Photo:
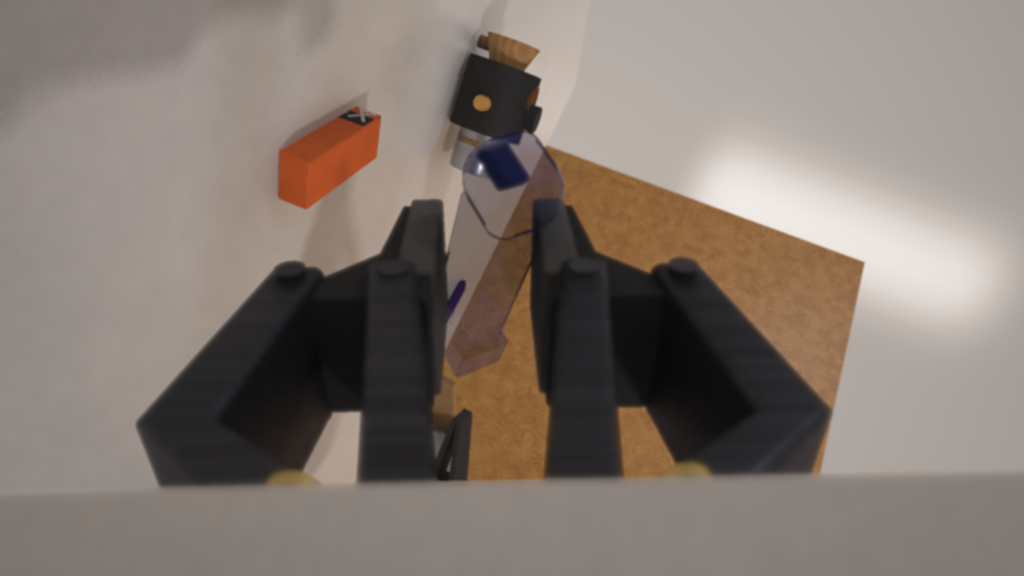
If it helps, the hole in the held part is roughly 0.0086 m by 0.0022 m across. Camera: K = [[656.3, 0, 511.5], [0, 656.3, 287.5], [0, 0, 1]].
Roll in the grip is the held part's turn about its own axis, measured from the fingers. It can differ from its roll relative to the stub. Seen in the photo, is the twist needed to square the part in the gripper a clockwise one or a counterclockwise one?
It's a clockwise twist.
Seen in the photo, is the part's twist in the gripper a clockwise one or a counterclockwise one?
It's a counterclockwise twist.
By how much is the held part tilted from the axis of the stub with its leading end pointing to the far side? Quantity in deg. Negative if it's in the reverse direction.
5
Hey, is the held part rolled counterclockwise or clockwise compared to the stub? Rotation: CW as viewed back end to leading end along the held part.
clockwise
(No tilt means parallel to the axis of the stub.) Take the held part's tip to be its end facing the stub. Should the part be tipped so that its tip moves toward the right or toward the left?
Its tip should move toward the right.
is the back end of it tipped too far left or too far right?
right
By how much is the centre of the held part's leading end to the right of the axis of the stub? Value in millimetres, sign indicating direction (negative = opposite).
4.9
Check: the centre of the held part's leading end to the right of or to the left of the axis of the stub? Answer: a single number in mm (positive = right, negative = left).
4.9
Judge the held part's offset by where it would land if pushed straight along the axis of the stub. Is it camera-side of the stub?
Yes.
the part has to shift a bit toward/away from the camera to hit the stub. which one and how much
away, 5.7 mm
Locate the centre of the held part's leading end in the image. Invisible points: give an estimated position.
(461, 337)
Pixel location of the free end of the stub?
(442, 377)
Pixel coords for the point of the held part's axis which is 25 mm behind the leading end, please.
(480, 281)
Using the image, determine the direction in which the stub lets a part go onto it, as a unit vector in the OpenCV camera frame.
[-0.07, 0.58, 0.81]
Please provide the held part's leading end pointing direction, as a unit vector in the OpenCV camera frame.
[-0.22, 0.51, 0.83]
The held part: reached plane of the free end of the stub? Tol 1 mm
no
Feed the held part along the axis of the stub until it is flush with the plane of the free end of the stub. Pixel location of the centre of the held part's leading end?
(460, 395)
